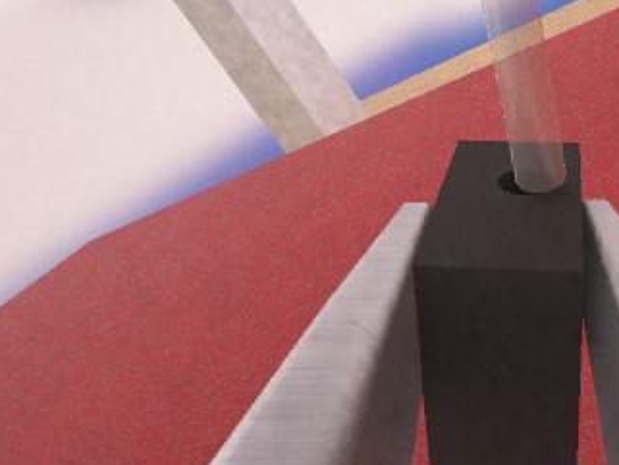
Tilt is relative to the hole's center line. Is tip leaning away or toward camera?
toward

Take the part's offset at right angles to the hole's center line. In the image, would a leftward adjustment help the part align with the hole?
Yes

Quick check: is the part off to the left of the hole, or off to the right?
It's off to the right.

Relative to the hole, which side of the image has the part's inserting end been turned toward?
Right

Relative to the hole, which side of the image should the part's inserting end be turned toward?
Left

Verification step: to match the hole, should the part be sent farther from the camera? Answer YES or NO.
YES

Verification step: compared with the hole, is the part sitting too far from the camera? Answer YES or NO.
NO

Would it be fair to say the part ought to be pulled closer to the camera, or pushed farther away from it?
pushed
